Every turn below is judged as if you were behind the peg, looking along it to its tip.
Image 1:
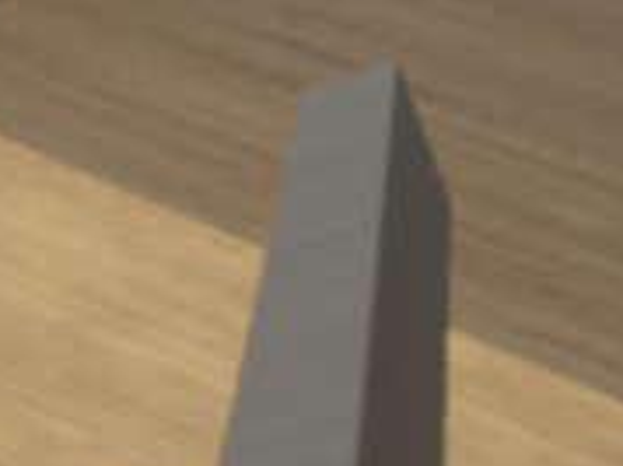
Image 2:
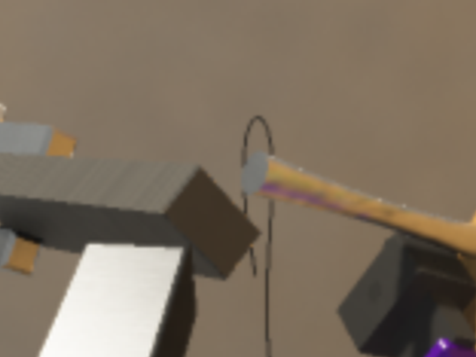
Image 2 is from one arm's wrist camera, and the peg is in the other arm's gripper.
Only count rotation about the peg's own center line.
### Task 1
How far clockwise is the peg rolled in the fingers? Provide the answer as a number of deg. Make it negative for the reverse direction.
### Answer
-22
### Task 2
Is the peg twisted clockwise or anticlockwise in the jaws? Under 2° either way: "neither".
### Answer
anticlockwise
